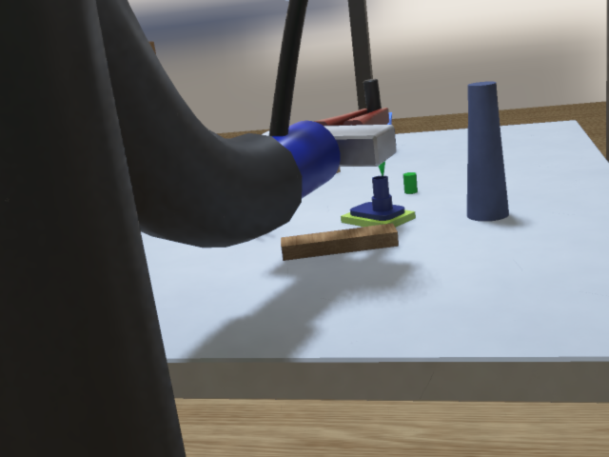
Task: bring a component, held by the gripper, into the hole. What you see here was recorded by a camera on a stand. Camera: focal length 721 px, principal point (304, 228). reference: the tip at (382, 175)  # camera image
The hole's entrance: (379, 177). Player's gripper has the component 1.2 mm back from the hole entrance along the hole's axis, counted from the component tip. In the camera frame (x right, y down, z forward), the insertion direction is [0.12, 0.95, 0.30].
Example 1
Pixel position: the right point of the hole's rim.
(386, 176)
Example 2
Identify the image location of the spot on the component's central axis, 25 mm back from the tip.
(379, 149)
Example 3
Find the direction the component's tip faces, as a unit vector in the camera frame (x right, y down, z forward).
[0.16, 0.95, 0.28]
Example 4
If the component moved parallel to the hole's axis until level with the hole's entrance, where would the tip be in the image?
(382, 176)
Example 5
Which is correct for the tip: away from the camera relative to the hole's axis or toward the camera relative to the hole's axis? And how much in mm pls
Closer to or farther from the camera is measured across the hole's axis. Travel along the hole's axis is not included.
Can't tell exactly from this view: probably between 2 mm toward and 15 mm away. I'd look again from closer, or from another side.
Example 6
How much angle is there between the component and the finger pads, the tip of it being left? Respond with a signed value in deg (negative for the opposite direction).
-2
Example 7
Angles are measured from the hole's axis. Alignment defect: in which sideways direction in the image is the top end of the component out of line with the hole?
Left
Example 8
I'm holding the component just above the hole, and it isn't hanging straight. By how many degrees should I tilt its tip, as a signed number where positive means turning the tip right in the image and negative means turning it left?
-2°
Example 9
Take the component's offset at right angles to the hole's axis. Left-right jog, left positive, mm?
3 mm
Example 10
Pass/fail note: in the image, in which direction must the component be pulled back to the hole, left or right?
Left
